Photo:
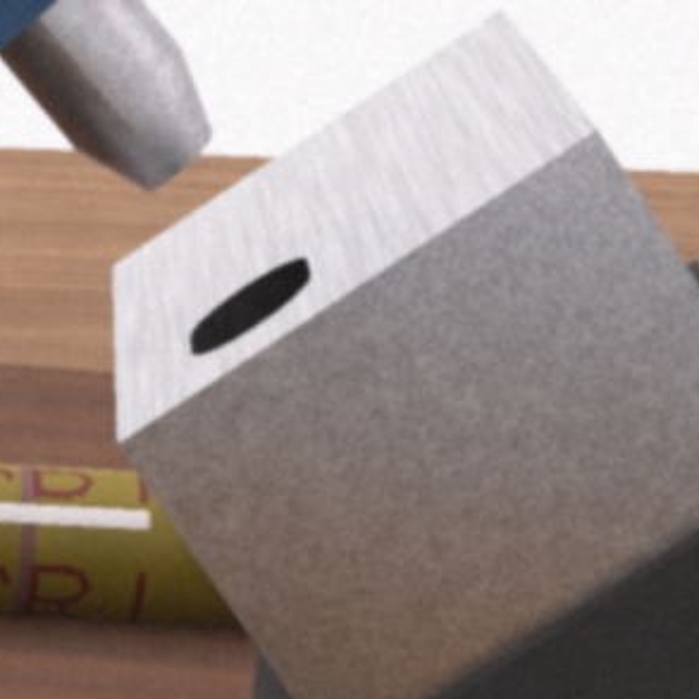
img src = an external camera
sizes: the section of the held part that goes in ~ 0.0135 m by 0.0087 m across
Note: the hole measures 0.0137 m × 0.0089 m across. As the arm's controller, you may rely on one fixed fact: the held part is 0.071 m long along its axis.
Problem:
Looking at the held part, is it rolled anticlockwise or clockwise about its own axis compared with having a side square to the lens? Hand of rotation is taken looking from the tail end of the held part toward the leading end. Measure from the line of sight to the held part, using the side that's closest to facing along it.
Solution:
Clockwise
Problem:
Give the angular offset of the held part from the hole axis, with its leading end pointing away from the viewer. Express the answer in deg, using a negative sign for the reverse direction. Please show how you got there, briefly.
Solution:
If it were straight, the held part would be seen about 82° from end-on
It's seen about 84° from end-on
Its tail end leans 84 - 82 = 2° away from the viewer, so its leading end points toward the viewer
So: -2
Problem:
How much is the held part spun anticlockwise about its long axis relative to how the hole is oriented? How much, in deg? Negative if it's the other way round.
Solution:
-4
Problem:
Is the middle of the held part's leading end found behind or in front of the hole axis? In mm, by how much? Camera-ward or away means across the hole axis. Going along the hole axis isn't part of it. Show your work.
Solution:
Leading end at [181, 161], hole at [249, 306]
Gap along the axis ≈ 8.6 mm
Pushed straight in, it lands at [254, 271]
Its miss has a component of 26.1 px away from the viewer
Scale that way ≈ 2.88 px/mm
Offset = 26.1 / 2.88 = 9.1 mm
So: Behind, 9.1 mm
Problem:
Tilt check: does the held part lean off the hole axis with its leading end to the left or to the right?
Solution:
Right
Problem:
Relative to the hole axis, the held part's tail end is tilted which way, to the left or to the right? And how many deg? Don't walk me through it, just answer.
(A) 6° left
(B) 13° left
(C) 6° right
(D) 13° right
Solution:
A
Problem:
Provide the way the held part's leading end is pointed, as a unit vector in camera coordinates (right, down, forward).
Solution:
[0.64, 0.75, 0.17]
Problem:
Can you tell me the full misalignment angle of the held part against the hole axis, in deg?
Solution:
6°
